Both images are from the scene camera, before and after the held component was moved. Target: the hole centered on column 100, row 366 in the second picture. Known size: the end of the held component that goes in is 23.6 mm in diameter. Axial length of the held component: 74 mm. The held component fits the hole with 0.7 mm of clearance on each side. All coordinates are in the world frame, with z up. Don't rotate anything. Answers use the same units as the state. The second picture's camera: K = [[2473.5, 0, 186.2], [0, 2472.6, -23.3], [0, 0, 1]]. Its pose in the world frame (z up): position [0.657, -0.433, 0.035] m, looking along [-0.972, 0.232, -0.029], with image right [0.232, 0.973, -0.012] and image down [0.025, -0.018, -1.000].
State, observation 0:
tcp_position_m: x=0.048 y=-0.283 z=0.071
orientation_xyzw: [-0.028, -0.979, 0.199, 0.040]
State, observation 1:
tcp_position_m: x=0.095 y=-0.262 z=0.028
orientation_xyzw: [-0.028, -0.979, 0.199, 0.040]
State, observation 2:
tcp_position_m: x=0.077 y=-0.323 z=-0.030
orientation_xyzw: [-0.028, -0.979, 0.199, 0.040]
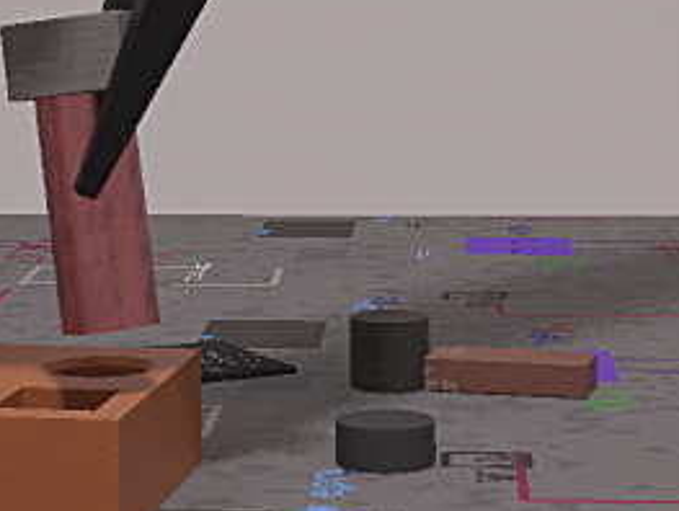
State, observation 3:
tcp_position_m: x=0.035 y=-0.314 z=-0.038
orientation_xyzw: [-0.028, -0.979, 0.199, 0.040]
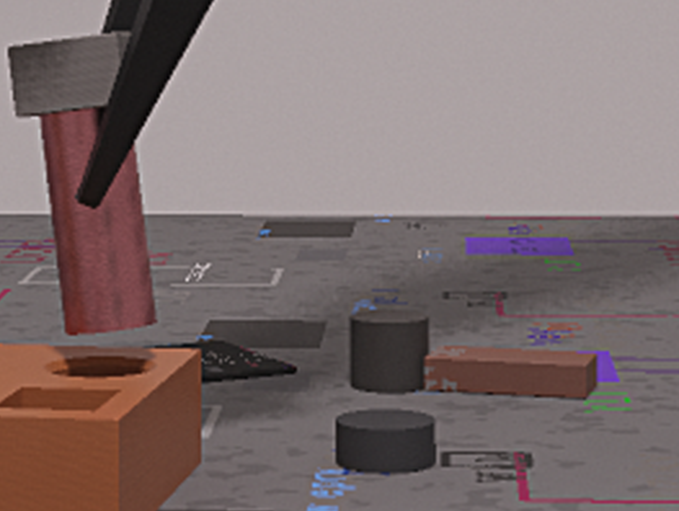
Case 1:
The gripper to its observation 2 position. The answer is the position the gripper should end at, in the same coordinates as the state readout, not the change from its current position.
x=0.077 y=-0.323 z=-0.030
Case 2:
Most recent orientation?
[-0.028, -0.979, 0.199, 0.040]
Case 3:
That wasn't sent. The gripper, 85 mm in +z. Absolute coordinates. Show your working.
Now at x=0.035 y=-0.314 z=-0.038
Move by x=0.000 y=0.000 z=0.085
x: 0.035 + 0.000 = 0.035
y: -0.314 + 0.000 = -0.314
z: -0.038 + 0.085 = 0.047
Answer: x=0.035 y=-0.314 z=0.047
